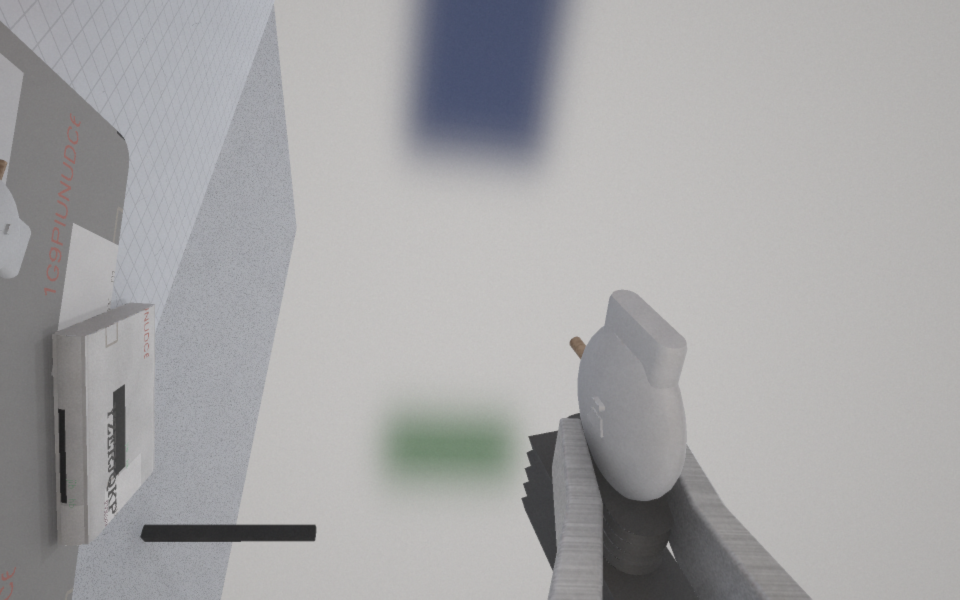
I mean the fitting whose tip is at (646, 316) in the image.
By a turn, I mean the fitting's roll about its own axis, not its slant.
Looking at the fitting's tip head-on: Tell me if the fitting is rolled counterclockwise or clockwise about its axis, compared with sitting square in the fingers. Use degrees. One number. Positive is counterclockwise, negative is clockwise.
16
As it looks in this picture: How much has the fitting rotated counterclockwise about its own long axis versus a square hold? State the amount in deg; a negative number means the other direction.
16
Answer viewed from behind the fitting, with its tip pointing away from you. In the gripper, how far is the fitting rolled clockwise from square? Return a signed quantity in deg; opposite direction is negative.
16
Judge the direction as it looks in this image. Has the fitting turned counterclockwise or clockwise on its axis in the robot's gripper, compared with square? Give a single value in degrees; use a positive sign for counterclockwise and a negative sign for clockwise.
16
